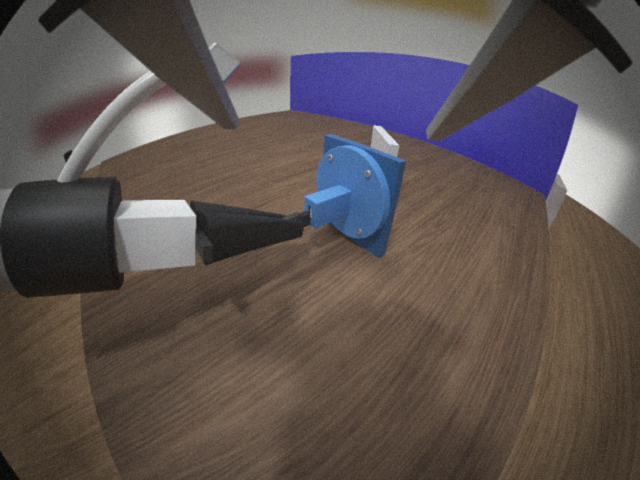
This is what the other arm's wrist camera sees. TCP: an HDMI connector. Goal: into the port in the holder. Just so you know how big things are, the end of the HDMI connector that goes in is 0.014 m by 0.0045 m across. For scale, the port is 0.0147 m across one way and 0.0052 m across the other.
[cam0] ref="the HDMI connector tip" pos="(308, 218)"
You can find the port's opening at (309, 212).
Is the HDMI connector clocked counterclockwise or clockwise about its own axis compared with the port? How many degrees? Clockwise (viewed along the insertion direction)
Can't tell exactly from this view: probably between 6° clockwise and 24° counterclockwise. A closer look or another angle would help.
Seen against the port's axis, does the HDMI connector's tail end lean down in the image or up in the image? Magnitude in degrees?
0°
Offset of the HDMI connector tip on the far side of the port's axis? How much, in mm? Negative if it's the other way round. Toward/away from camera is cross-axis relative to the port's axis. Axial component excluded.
2.2
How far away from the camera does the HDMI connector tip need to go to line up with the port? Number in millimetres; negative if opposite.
-2.2
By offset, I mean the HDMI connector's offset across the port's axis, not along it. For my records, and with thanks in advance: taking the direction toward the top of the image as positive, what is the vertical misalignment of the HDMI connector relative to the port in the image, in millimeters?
-4.2 mm
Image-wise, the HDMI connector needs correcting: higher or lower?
Higher
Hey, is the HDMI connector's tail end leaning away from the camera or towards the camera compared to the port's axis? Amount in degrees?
0°
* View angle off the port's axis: 59°
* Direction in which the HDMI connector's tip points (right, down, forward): [0.76, -0.38, 0.53]
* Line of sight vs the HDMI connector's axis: 60°
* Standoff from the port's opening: 2.0 mm
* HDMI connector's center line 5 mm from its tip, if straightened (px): (304, 219)
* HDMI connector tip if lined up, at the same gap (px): (308, 213)
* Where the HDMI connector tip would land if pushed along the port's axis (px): (310, 217)
